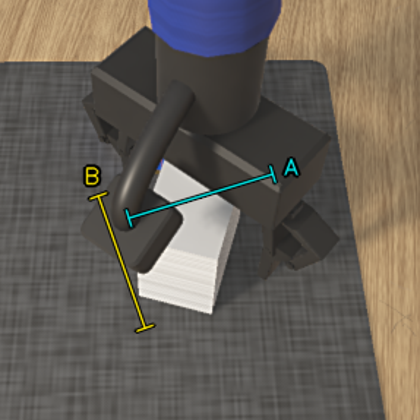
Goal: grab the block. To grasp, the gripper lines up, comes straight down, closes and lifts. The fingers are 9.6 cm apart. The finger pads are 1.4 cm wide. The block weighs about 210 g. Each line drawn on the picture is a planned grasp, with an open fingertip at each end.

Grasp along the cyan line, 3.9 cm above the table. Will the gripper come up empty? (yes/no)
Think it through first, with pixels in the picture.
Open fingertips: (128, 218) and (272, 174)
Way in: clear.
The fingers overlap it by 2.7 cm from their tips.
Width at the pads: 6.2 cm
Once gripped, the pads press on it about 15° from head-on.
Weight: about 210 g
Center of mass: (192, 227), 2.0 cm horizontally from the middle of where it's gripped
The pads can hold that.
Answer: no
